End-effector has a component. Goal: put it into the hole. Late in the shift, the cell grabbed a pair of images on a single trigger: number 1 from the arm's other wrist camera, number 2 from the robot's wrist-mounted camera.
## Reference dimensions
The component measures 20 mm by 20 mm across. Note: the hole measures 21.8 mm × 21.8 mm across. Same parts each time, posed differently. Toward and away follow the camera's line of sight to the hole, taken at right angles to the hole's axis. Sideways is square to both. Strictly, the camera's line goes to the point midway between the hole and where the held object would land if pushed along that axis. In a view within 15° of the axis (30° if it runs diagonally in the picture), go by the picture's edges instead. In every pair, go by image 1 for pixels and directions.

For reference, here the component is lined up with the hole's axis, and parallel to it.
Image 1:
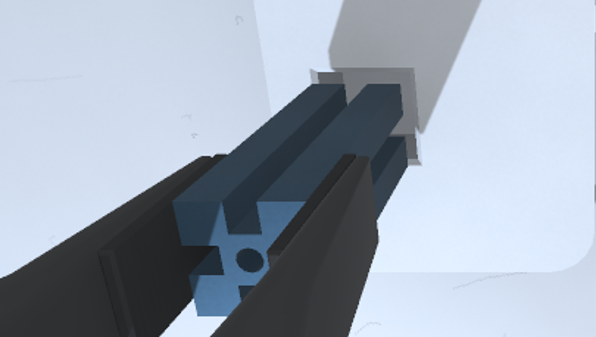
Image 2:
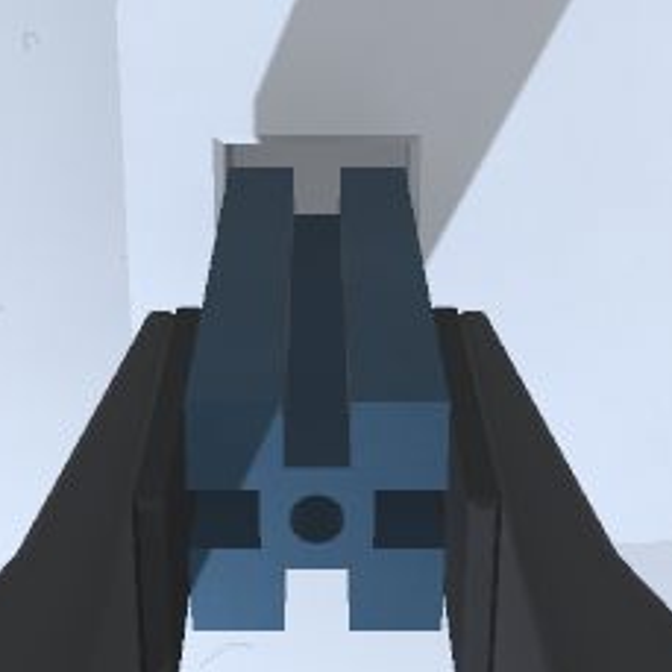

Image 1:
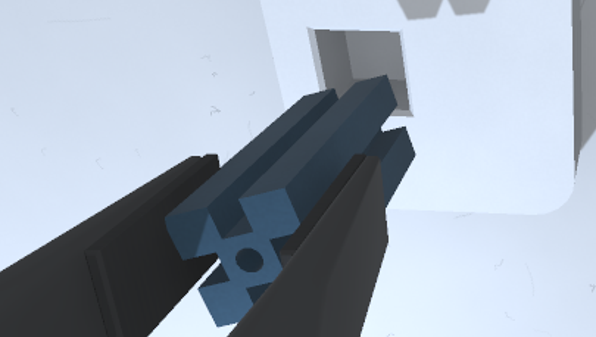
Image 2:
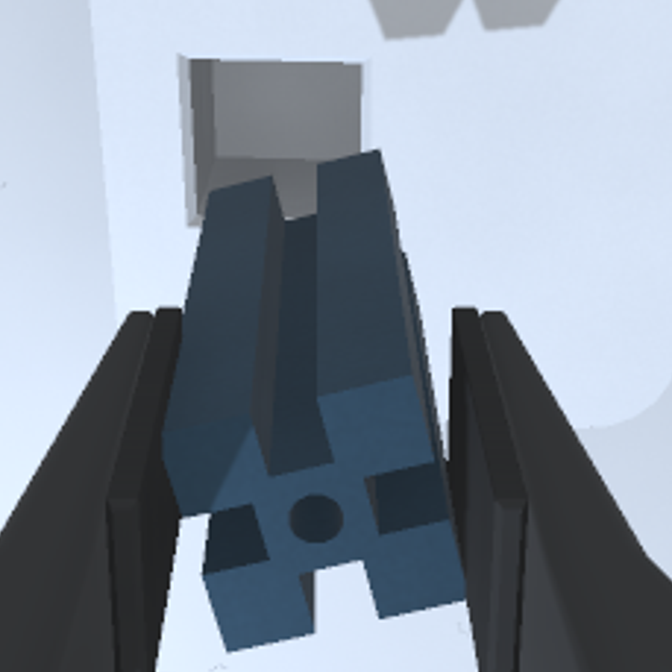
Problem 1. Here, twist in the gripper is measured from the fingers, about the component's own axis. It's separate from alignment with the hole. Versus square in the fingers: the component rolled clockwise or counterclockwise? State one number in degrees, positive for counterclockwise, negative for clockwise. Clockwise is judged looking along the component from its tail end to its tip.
+14
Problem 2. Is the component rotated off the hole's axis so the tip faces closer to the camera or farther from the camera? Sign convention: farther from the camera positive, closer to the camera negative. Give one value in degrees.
+10
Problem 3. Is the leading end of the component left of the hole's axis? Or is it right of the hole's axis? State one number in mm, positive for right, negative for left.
+7

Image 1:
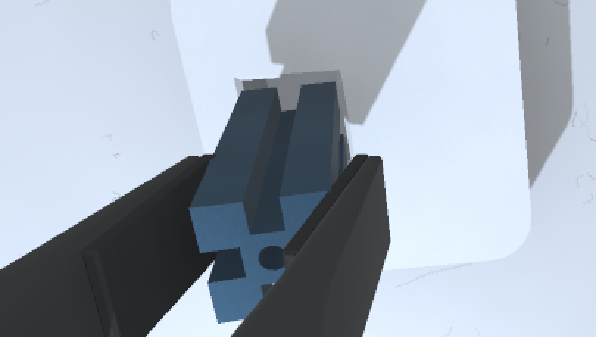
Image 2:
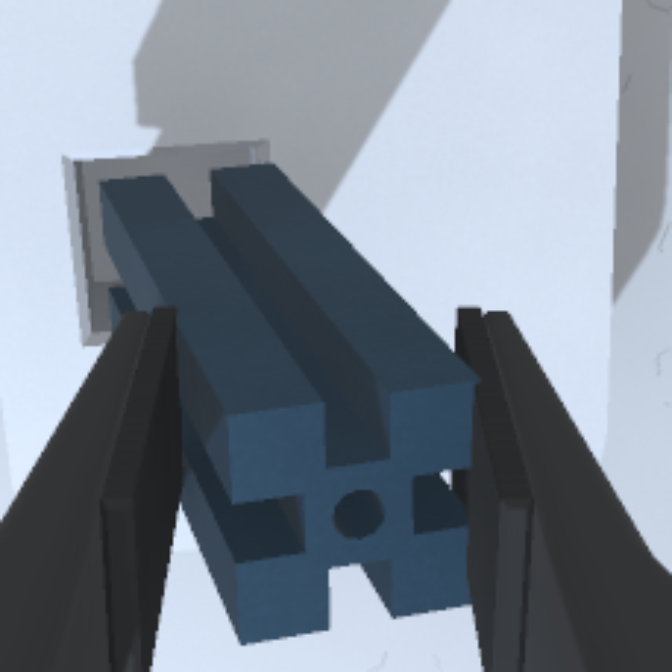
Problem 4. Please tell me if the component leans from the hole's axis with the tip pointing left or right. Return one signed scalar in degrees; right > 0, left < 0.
-9
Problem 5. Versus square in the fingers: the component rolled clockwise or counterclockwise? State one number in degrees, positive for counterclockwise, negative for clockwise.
+2
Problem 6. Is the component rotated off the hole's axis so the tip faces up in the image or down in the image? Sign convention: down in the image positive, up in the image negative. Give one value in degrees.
0
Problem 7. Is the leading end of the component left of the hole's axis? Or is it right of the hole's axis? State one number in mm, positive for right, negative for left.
+2
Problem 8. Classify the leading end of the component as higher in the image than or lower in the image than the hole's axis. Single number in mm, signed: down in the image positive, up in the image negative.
-1

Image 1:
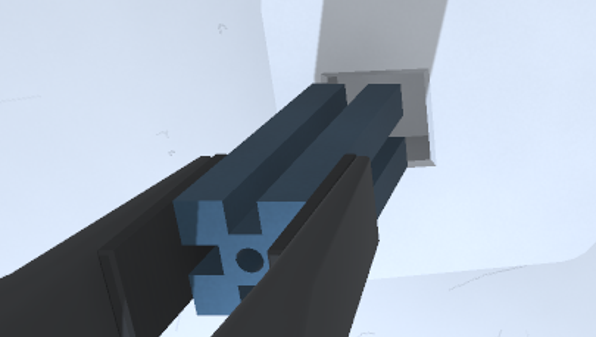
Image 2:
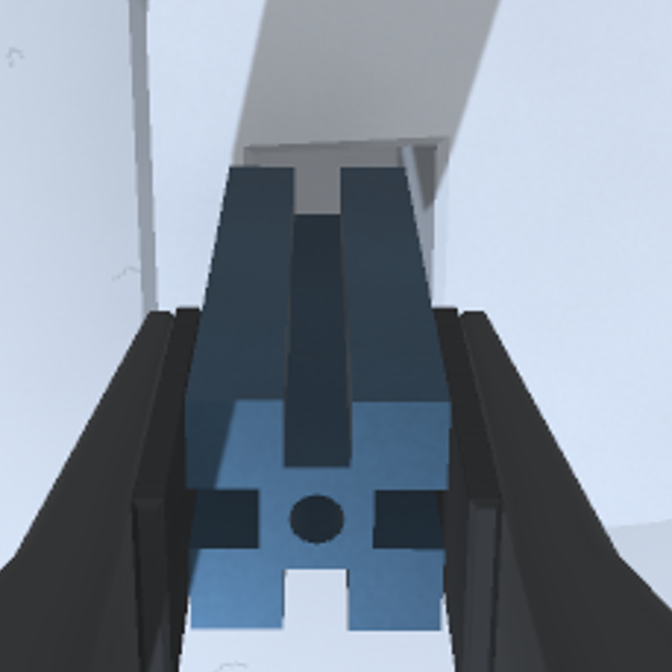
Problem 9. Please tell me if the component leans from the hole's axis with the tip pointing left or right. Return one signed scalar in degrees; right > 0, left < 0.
+11
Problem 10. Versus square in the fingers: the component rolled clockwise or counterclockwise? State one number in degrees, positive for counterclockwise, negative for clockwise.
0
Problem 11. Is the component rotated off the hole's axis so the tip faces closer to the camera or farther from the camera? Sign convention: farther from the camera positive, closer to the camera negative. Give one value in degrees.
-3
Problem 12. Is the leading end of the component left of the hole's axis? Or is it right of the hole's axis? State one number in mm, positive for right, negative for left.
-4
